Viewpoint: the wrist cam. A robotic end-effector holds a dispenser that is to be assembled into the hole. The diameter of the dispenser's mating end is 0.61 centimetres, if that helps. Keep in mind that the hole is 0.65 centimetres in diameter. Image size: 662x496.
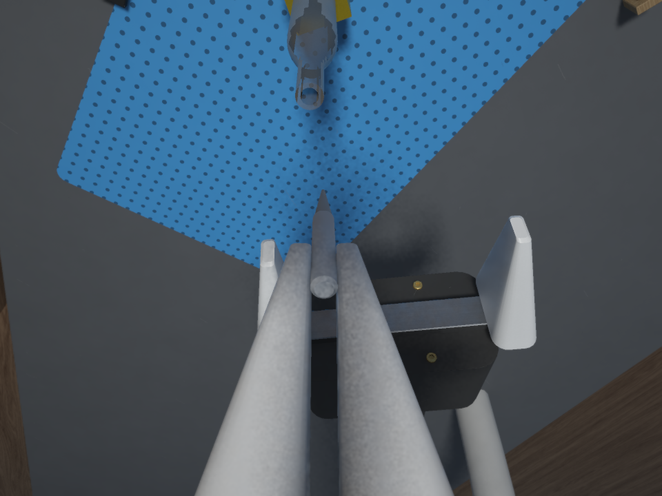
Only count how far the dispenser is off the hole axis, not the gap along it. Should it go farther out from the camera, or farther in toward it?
Farther in toward the camera, 25 mm.
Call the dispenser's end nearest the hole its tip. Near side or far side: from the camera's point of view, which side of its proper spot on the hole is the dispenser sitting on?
Far side
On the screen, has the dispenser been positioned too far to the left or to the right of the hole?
It has been positioned too far to the right.
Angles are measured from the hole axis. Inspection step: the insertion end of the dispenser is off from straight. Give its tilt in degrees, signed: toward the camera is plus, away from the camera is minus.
-13°
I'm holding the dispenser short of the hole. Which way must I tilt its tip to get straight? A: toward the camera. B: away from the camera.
A
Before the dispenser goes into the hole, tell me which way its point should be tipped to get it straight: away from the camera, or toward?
Toward
